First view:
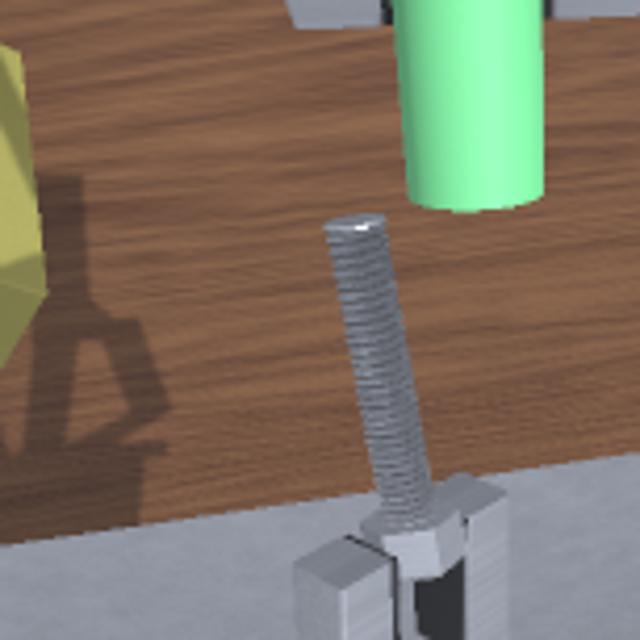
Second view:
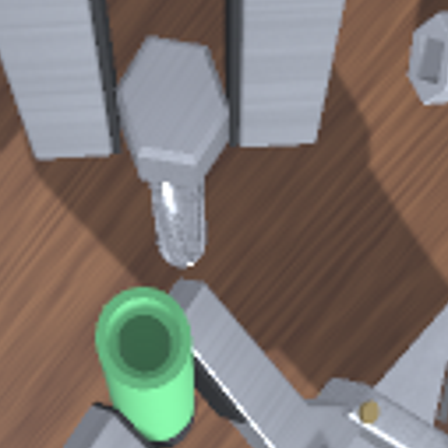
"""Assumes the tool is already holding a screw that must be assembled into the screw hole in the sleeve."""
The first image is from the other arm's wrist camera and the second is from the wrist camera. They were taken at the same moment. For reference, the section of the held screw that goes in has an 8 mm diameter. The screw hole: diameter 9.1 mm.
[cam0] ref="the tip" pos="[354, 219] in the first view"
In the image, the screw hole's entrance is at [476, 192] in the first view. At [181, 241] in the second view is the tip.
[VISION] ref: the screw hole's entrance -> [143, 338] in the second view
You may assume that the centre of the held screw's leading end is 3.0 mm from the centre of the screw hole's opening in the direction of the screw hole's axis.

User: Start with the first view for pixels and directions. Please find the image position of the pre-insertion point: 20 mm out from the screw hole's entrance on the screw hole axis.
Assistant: [484, 367]
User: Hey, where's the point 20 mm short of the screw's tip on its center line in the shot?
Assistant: [386, 390]
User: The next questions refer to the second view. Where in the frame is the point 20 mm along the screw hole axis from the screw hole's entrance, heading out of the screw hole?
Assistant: [133, 281]
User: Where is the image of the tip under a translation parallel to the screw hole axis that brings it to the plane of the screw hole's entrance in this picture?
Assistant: [182, 250]
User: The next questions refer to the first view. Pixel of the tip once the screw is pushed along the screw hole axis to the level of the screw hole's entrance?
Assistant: [350, 191]
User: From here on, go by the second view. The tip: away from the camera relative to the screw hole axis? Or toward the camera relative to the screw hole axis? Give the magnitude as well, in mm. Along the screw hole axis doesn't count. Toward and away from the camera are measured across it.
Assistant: Away, 12.9 mm
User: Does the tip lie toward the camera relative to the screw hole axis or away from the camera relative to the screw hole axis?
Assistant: Away
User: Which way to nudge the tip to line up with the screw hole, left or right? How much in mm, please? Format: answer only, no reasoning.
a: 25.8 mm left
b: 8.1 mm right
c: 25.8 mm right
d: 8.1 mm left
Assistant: d
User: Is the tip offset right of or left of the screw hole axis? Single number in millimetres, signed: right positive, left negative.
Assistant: +8.1
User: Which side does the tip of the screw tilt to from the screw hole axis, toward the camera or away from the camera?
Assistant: Away
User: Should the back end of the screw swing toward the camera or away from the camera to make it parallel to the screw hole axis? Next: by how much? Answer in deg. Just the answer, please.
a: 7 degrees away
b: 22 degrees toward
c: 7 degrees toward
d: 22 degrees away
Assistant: a
